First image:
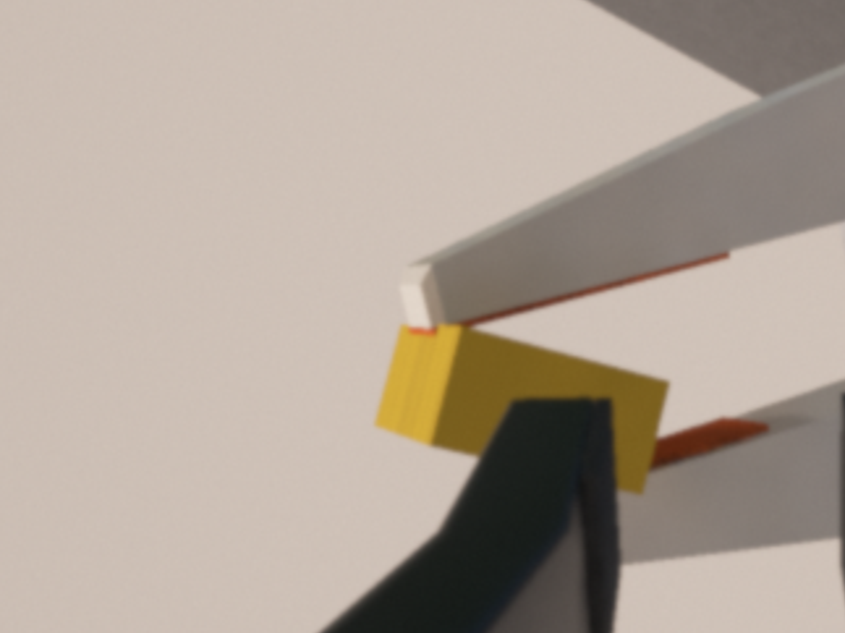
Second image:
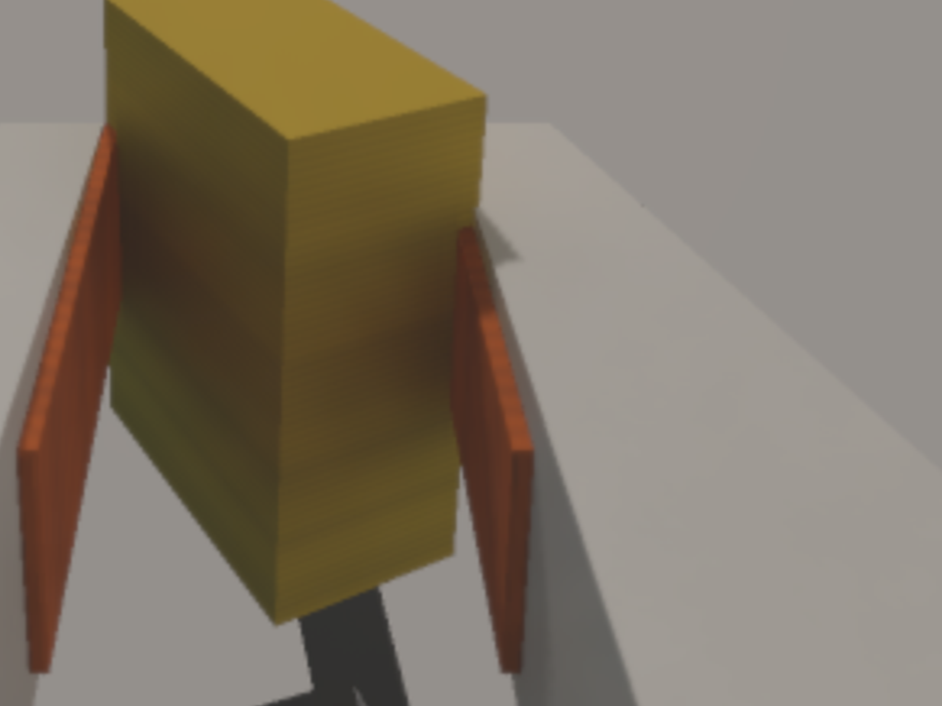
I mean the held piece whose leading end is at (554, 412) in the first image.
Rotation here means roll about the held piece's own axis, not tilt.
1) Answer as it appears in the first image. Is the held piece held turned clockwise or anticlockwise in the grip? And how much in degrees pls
Clockwise, 29°
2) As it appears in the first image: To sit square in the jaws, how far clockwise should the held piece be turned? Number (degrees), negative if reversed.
-29
